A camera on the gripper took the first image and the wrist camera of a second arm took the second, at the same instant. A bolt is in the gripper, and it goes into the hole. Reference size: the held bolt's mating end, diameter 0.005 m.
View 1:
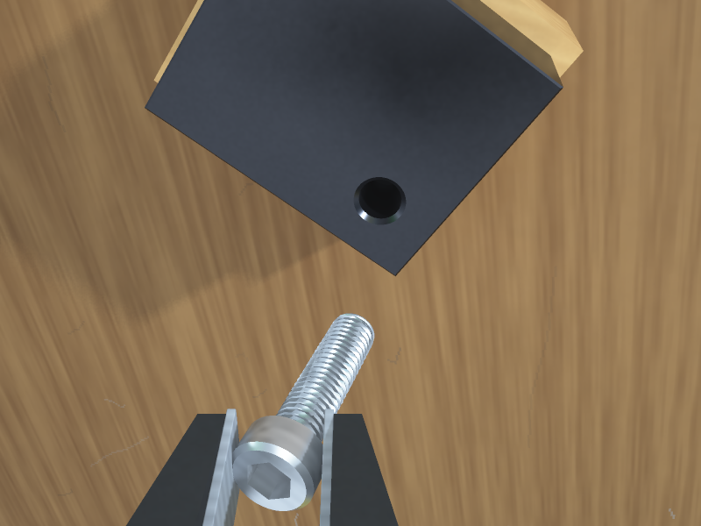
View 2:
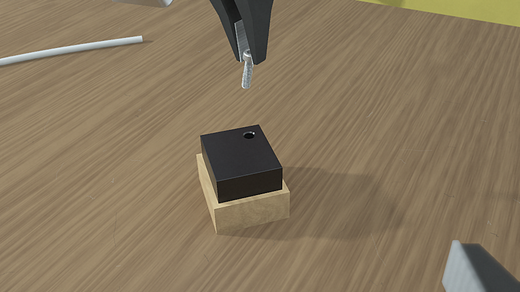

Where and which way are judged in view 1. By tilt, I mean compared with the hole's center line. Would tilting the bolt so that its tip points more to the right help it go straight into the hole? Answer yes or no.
no

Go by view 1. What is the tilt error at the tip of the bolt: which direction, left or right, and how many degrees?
Right, 11.0°

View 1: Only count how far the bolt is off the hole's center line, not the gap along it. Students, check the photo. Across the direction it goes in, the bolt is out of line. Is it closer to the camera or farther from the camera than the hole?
Closer

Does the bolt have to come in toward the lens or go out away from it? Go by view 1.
out

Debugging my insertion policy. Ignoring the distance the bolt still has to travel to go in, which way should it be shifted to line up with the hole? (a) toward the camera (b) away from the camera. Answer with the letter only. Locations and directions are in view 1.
b
